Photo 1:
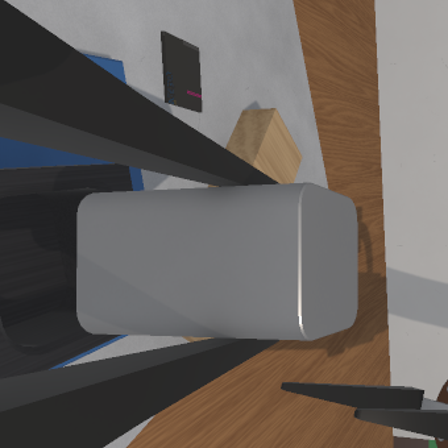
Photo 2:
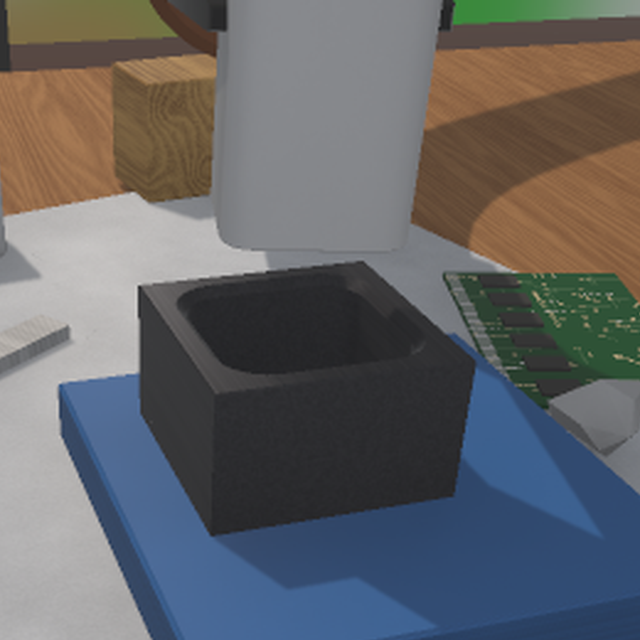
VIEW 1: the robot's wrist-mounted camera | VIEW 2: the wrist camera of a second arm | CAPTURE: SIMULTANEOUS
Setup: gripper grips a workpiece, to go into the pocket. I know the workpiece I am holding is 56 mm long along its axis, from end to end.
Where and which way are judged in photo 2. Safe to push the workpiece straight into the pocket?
No. Turn the workpiece 14° counterclockwise, as seen from its back end. Then slide it straight in.
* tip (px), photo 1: (134, 263)
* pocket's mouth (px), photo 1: (72, 262)
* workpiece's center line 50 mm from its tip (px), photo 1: (309, 262)
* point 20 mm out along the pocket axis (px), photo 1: (133, 263)
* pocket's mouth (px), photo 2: (297, 319)
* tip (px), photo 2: (305, 218)
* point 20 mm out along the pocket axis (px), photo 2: (304, 220)
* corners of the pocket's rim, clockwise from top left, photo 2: (175, 292), (349, 273), (430, 349), (236, 374)
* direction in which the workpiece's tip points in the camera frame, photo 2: [-0.03, 0.81, 0.59]
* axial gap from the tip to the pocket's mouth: 20 mm
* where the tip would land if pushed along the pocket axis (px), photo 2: (298, 319)
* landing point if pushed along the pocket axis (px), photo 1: (71, 262)
